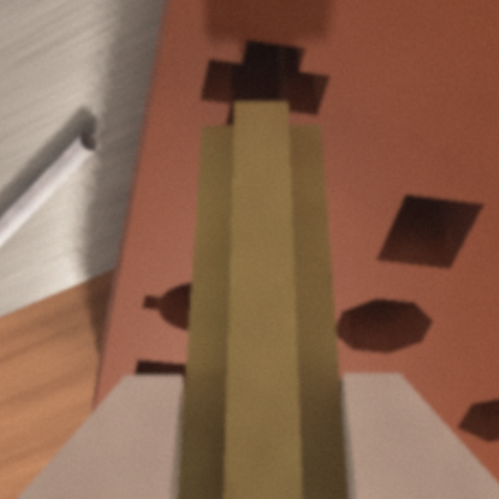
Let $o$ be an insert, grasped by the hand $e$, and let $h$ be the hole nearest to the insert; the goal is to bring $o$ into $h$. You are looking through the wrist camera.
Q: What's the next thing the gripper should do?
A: Roll the insert 11° clockwise, as seen from its back end. Shift the insert 0.5 mm right and 3.2 mm toward the camera. Then push it straight in.

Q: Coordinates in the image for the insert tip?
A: (261, 140)

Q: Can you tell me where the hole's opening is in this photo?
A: (264, 88)

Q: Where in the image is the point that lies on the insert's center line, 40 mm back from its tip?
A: (262, 421)

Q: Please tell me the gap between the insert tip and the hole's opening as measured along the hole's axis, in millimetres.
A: 7.2 mm

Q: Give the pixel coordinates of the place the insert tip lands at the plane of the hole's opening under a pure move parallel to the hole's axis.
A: (261, 103)

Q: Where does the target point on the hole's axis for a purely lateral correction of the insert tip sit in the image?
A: (264, 124)

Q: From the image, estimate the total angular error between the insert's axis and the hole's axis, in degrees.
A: 1°
